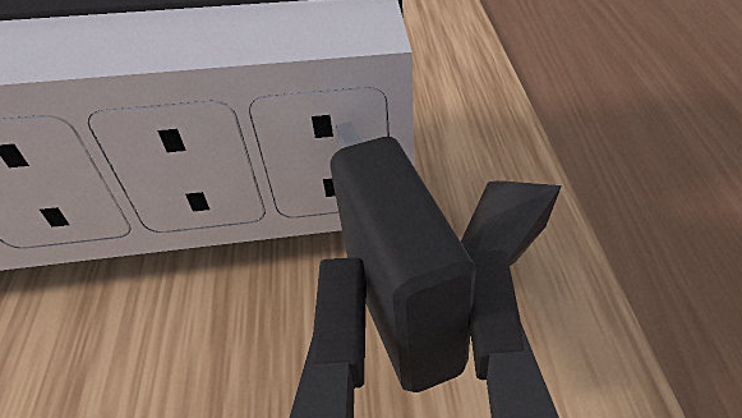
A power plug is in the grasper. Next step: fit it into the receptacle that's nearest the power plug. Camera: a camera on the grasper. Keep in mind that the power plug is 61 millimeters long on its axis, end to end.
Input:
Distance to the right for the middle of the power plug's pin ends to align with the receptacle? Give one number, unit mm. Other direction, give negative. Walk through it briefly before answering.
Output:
Tip at x=349, y=163, receptacle at x=327, y=158
Gap along the axis ≈ 2.8 mm
Pushed straight in, it lands at x=348, y=157
Its miss has a component of 20.5 px to the right
Scale that way ≈ 3.61 px/mm
Offset = 20.5 / 3.61 = 5.7 mm
Final answer: -5.7
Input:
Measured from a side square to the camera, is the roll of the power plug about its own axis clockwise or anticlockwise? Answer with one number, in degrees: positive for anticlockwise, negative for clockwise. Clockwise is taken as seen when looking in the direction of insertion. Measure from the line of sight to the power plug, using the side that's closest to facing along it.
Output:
-14
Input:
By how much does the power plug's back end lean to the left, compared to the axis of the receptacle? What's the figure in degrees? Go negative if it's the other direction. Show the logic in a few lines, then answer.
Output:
Tip at x=349, y=163
50 mm back along its center line: x=418, y=299
If it were straight, that would be at x=364, y=312
The difference has a component of 55.1 px to the right
At about 4.55 px/mm, that's 55.1 / 4.55 = 12.1 mm
Its back end leans asin(12.1 / 50) = 14° that way, so its tip points to the left
Final answer: -14
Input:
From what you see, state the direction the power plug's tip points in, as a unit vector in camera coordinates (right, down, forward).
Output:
[-0.40, -0.68, 0.62]
